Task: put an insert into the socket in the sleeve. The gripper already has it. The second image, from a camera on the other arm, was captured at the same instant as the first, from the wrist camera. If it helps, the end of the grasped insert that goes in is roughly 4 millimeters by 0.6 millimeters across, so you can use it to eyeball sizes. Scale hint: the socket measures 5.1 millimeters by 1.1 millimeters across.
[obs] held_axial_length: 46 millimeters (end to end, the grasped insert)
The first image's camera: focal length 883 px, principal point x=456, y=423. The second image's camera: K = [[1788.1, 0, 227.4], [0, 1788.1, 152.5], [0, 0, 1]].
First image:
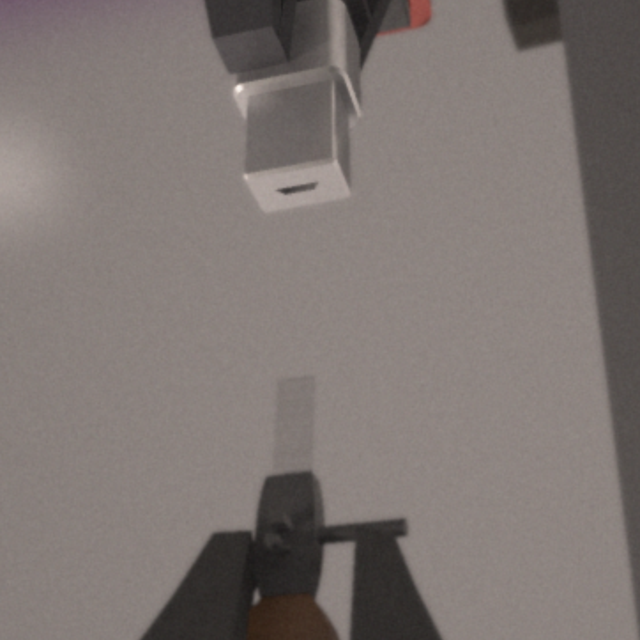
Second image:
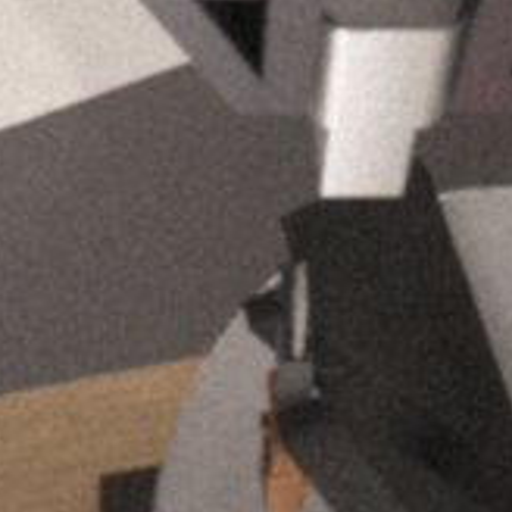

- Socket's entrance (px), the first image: x=298, y=188
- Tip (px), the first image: x=297, y=378
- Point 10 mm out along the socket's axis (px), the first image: x=298, y=263
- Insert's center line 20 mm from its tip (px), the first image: x=288, y=572
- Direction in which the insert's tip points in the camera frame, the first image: [-0.04, -0.89, 0.45]
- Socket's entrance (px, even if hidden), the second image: x=357, y=138
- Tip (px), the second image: x=302, y=281
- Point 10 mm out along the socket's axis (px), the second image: x=347, y=203
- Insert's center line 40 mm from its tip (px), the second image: x=283, y=467
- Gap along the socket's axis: 21.7 mm
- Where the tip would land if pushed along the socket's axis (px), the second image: x=317, y=150
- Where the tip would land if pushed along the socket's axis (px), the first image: x=298, y=208

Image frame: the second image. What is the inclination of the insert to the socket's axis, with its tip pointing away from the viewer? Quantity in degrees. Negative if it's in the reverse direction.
2

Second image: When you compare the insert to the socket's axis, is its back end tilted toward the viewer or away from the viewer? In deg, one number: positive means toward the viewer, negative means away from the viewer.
2

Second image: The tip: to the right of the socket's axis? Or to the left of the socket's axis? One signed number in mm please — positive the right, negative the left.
-2.8

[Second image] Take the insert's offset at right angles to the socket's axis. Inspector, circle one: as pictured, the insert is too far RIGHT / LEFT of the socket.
Left

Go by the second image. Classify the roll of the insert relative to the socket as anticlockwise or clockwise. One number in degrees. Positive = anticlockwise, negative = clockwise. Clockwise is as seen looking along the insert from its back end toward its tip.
0

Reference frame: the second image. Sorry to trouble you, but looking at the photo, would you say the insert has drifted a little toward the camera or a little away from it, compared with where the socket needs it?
toward

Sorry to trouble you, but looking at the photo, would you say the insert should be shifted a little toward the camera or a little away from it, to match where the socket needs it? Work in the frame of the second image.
away
